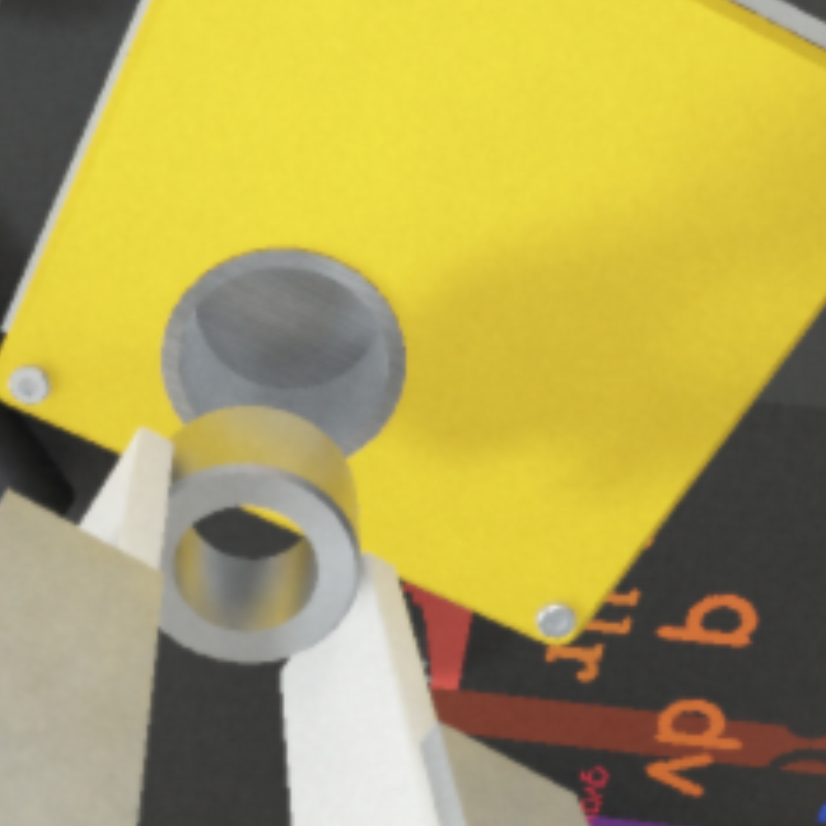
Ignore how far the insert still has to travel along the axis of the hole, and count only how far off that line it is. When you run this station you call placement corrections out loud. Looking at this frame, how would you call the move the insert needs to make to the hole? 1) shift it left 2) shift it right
2
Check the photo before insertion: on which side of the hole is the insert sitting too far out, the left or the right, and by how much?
The left, 2.0 mm
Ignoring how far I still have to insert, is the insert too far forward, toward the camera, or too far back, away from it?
It's too far back.
